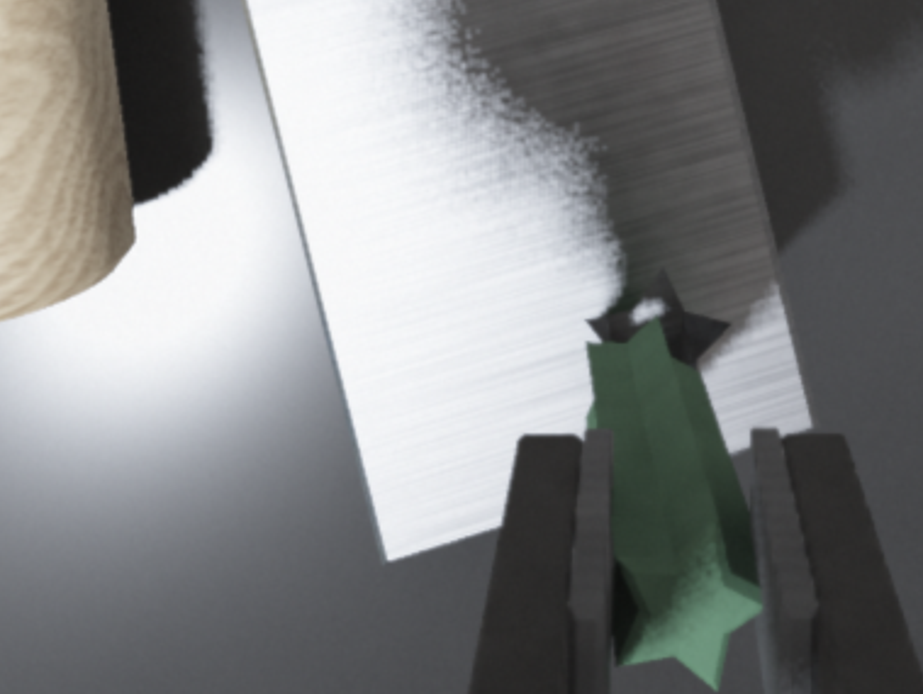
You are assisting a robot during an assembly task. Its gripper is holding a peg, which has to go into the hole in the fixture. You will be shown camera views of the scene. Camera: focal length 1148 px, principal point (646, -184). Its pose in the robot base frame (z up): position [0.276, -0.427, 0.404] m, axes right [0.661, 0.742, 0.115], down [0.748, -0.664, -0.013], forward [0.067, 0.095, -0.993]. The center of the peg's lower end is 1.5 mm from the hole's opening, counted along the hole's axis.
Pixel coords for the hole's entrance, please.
(657, 346)

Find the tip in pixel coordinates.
(636, 373)

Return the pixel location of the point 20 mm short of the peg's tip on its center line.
(667, 509)

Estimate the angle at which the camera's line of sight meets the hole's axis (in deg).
25

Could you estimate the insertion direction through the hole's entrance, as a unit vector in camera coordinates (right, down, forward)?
[-0.12, 0.01, 0.99]

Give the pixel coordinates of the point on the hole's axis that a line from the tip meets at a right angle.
(659, 353)

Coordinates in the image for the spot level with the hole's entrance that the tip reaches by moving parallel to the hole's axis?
(634, 365)

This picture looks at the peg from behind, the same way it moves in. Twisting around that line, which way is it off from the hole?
Clockwise.

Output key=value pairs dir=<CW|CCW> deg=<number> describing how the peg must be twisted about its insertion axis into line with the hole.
dir=CCW deg=14

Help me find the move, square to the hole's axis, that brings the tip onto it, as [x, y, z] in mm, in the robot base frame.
[0.1, 2.5, 0.0]

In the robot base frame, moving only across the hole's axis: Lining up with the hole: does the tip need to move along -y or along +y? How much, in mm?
3 mm +y

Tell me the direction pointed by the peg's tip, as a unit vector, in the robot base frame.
[0.00, 0.00, -1.00]

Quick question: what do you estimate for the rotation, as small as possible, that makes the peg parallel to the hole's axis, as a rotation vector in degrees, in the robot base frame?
[0, 0, 0]

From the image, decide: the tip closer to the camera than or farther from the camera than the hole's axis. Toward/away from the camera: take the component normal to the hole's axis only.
farther
